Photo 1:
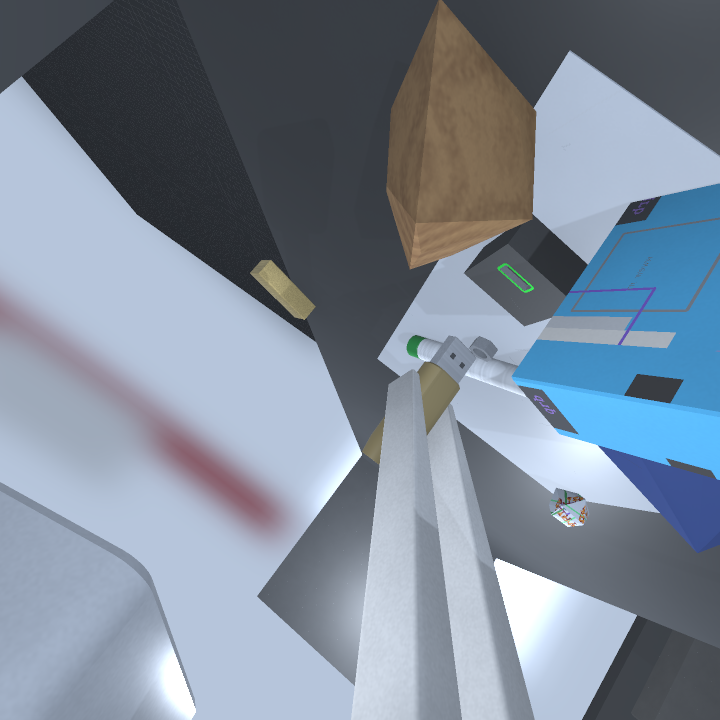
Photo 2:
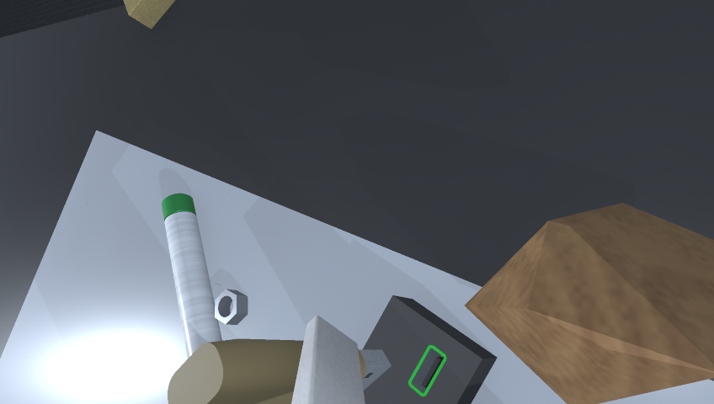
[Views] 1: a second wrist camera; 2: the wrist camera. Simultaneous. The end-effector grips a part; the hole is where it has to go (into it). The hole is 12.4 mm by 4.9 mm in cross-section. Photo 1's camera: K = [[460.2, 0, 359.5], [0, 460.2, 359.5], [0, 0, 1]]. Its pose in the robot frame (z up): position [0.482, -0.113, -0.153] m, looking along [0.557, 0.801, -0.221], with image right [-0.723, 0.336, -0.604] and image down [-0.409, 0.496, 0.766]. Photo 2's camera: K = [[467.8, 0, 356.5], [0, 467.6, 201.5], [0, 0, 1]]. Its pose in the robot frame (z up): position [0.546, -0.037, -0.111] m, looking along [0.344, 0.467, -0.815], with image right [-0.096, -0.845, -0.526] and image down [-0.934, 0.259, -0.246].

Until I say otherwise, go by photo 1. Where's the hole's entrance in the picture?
[515, 278]

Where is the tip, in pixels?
[462, 346]

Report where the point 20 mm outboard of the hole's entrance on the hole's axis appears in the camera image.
[485, 320]

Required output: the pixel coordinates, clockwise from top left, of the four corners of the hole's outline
[499, 268], [506, 264], [532, 287], [524, 291]

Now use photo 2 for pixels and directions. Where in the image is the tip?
[369, 372]

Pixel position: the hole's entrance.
[427, 370]

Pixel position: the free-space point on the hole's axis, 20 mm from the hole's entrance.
[395, 374]

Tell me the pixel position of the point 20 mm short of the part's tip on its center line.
[315, 376]

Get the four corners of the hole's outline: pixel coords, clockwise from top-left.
[430, 347], [444, 357], [423, 394], [410, 383]

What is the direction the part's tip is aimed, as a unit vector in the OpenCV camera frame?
[0.58, 0.25, 0.78]

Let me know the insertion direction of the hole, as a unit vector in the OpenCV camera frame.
[0.53, 0.25, 0.81]

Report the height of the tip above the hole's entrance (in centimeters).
3.24 cm

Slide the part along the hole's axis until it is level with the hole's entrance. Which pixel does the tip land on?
[425, 366]

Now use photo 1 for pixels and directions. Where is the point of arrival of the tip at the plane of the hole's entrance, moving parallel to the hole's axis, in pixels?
[513, 277]

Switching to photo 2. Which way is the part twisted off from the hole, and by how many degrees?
Clockwise, 20°

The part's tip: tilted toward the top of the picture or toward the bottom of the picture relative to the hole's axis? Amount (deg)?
down, 1 degree

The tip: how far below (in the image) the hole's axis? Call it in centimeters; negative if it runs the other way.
-0.10

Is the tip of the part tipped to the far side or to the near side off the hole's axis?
near side

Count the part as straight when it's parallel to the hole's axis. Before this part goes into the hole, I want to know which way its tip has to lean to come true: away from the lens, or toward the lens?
Away from the lens

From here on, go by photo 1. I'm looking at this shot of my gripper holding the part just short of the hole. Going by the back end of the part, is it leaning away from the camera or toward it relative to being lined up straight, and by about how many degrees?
Away from the camera, 4°

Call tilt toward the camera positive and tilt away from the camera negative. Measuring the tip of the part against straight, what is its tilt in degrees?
+4°
